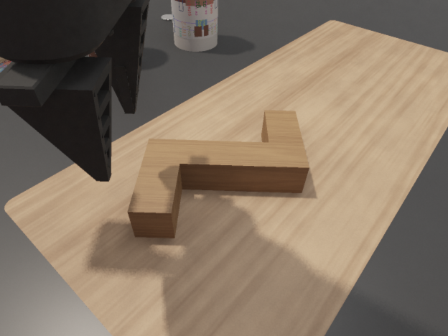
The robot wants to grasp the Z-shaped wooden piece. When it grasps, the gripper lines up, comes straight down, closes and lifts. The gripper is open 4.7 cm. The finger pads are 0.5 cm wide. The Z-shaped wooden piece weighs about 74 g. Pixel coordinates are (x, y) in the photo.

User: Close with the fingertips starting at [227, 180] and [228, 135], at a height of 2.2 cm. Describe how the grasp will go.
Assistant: It's held firmly, and lifts cleanly.
